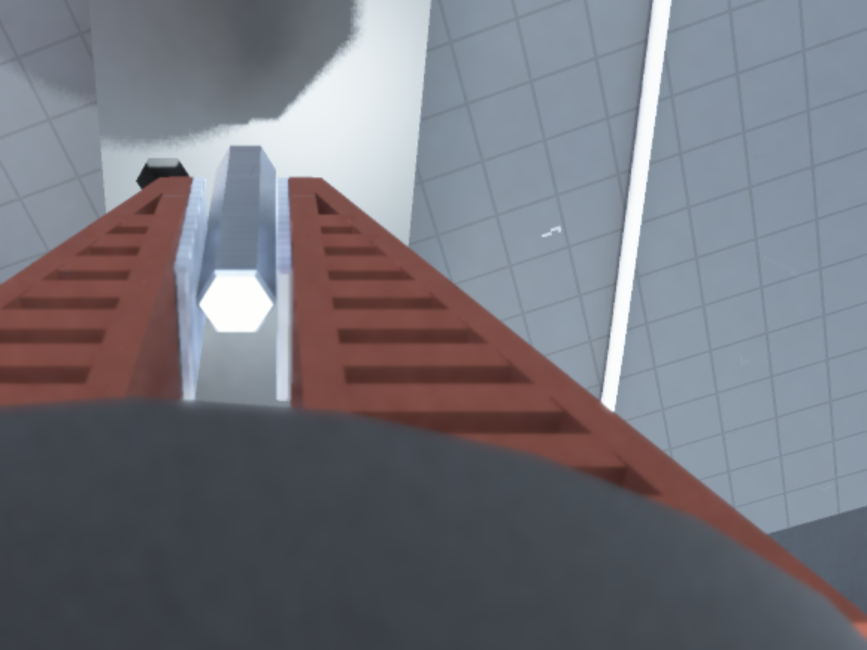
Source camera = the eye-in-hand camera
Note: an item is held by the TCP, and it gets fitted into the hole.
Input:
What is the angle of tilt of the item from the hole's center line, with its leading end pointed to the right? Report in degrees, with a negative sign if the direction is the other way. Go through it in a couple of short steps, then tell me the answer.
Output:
Leading end at [246, 168]
30 mm back along its center line: [240, 249]
If it were straight, that would be at [249, 249]
The difference has a component of 9.5 px to the left
At about 7.41 px/mm, that's 9.5 / 7.41 = 1.3 mm
Its rear end leans asin(1.3 / 30) = 2° that way, so its leading end points to the right
Answer: 2

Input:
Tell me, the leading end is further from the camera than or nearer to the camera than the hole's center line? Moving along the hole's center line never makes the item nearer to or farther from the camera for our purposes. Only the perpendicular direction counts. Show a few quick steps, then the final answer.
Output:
Leading end at [246, 168], hole at [164, 180]
Gap along the axis ≈ 19.4 mm
Pushed straight in, it lands at [244, 130]
Its miss has a component of 57.1 px nearer to the camera
Scale that way ≈ 4.96 px/mm
Offset = 57.1 / 4.96 = 11.5 mm
Answer: nearer

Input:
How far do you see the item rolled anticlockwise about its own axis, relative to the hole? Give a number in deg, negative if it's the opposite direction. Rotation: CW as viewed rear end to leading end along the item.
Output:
1
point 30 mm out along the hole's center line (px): [150, 252]
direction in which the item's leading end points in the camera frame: [0.00, -0.44, 0.90]
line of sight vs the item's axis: 21 degrees
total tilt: 2 degrees
